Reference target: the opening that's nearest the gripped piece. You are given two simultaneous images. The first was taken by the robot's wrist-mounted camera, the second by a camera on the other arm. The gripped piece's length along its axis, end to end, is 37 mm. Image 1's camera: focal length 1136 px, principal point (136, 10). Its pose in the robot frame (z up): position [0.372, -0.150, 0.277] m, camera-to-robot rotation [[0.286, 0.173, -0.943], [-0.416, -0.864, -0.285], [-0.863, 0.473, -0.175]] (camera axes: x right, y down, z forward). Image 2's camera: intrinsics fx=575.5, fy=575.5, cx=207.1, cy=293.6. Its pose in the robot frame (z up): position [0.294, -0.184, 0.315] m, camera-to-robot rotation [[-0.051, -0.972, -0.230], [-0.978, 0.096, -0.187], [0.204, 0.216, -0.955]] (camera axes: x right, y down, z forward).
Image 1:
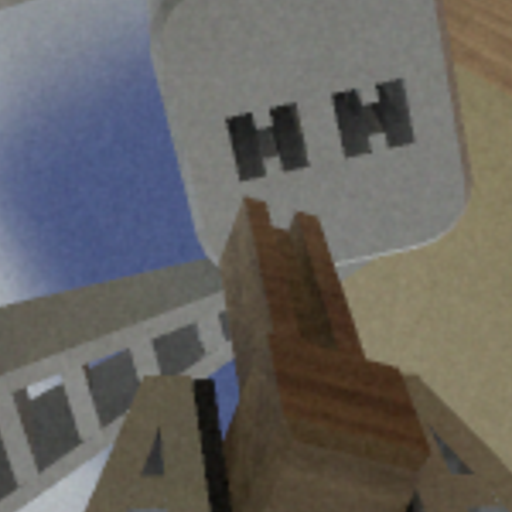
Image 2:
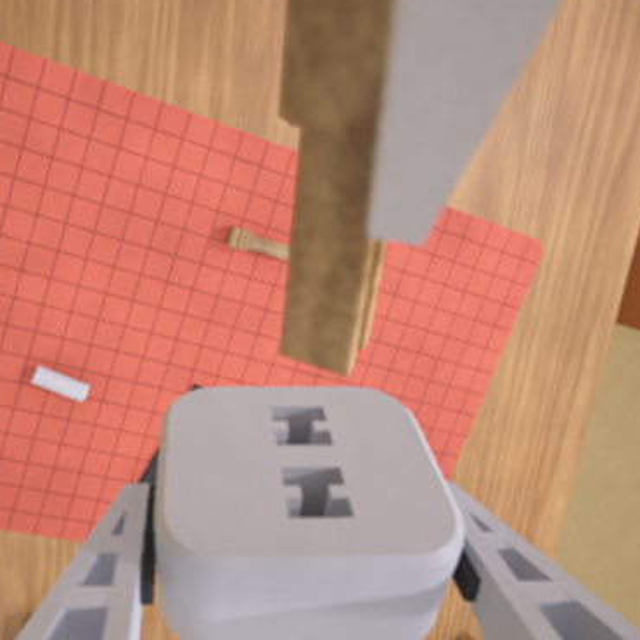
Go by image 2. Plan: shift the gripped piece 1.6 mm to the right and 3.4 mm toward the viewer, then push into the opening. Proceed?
Not yet. That move goes the wrong way. Roll the gripped piece 31° anticlockwise, as seen from its tail end. Shift the gripped piece 1.6 mm to the right and 3.4 mm away from the viewer. Then push it straight in.
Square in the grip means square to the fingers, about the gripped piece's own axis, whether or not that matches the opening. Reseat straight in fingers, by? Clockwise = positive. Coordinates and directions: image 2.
-16°
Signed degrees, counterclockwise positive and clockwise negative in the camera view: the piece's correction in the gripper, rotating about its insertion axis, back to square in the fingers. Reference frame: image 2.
16°
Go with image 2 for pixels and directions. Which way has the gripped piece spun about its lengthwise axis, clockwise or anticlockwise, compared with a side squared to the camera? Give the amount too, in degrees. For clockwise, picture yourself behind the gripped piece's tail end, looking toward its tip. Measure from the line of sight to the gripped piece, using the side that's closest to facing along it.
clockwise, 15°
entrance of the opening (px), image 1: (267, 142)
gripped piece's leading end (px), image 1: (268, 239)
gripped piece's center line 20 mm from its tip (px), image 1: (297, 358)
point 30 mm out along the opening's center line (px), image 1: (304, 269)
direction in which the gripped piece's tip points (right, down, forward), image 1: [-0.01, -0.31, 0.95]
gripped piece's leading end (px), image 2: (324, 348)
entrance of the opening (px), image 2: (315, 491)
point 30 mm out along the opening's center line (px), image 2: (343, 313)
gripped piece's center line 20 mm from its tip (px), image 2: (348, 179)
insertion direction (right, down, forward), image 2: [-0.01, 0.86, 0.51]
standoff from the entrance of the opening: 27.1 mm
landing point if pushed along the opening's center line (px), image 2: (301, 507)
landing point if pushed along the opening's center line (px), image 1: (241, 129)
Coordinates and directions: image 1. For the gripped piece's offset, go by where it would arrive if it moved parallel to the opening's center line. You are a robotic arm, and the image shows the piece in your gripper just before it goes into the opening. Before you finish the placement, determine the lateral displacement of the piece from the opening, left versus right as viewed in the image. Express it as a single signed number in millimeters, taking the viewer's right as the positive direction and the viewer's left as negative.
-2.7 mm
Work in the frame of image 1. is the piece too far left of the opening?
yes
